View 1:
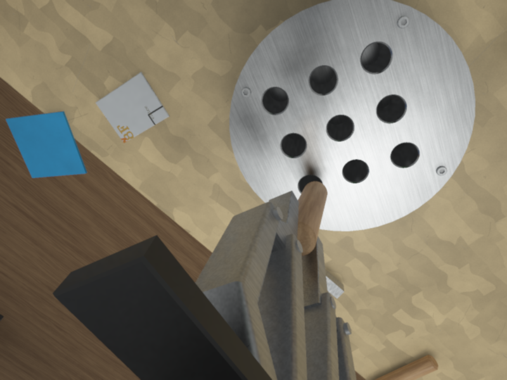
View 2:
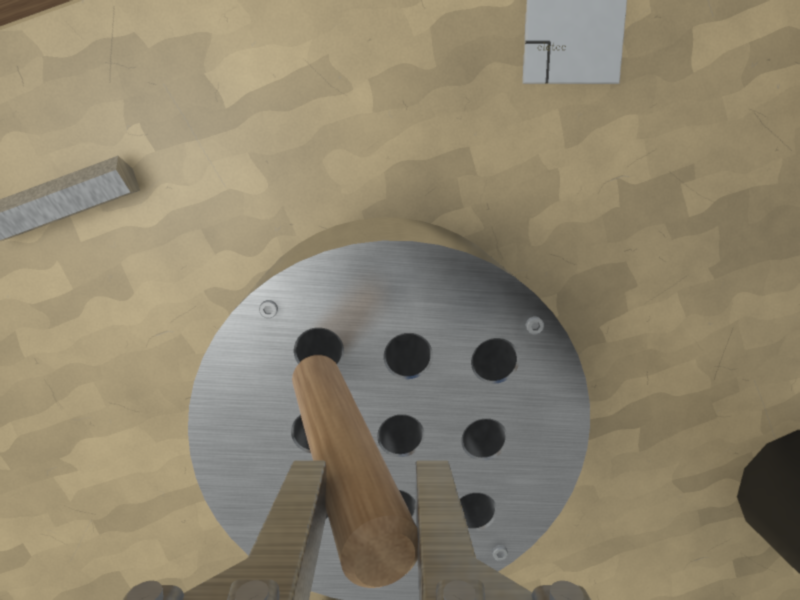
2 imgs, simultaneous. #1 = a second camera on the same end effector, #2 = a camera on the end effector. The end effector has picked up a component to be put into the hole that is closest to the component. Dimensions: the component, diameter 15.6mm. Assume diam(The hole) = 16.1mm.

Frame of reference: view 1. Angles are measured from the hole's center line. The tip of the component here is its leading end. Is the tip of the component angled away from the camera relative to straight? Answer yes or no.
yes

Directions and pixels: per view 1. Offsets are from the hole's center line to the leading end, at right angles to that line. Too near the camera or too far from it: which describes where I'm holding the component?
Too near the camera.

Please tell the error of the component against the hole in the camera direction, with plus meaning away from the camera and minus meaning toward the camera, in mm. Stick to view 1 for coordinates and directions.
-1.4 mm

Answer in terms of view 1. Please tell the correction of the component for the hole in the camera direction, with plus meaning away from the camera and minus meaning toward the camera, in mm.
+1.4 mm

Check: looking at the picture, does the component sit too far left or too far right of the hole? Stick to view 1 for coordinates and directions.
Too far right

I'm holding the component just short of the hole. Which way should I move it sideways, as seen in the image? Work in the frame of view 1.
Left.

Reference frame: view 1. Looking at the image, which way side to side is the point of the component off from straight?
Right

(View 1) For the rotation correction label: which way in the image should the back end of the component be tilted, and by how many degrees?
Right, 5°
